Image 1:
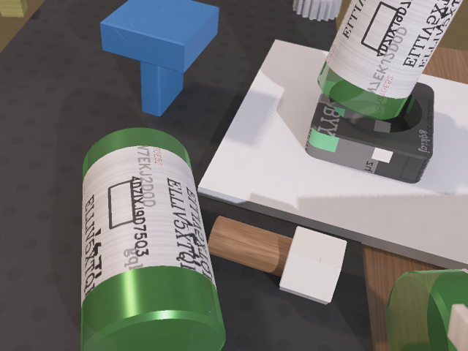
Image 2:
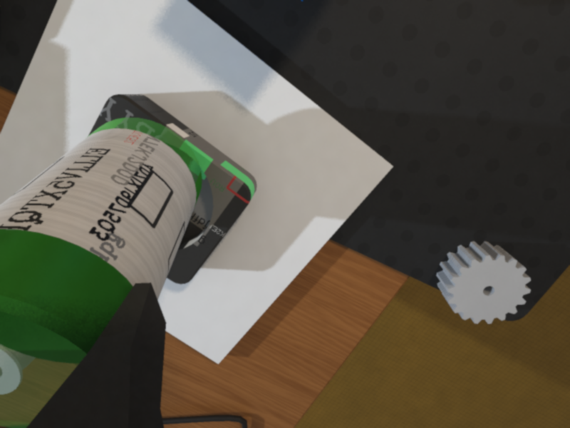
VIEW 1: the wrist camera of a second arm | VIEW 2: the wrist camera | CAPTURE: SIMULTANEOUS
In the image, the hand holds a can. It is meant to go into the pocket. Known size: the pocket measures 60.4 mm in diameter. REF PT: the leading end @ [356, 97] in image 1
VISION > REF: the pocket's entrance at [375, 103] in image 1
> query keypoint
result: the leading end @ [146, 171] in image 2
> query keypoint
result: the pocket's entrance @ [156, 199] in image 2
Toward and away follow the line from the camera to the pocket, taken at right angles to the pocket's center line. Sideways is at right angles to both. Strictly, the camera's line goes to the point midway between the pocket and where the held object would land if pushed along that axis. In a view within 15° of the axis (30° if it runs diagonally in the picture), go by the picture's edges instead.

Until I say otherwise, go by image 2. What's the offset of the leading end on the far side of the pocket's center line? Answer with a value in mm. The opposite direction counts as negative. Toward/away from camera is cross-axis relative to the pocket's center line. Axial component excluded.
-8
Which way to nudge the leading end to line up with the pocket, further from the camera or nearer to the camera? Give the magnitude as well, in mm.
Further, 8 mm
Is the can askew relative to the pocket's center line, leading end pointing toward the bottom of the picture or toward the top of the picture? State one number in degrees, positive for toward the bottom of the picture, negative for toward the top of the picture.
-15
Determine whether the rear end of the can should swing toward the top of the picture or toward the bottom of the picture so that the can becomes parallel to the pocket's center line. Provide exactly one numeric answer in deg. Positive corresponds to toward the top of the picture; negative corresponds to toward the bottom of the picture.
15
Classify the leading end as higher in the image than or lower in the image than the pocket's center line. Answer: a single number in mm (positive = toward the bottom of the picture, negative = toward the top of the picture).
-14
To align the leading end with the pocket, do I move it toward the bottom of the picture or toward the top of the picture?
Down
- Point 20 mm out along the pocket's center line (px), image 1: [384, 76]
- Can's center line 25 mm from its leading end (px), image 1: [374, 61]
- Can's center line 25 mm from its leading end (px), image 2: [126, 198]
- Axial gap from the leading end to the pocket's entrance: 7 mm
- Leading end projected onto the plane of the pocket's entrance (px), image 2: [152, 168]
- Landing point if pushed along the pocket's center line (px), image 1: [354, 106]
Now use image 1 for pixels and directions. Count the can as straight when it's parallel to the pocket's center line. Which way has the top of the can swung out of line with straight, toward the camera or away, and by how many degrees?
Away from the camera, 13°
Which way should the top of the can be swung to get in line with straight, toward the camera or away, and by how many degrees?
Toward the camera, 13°
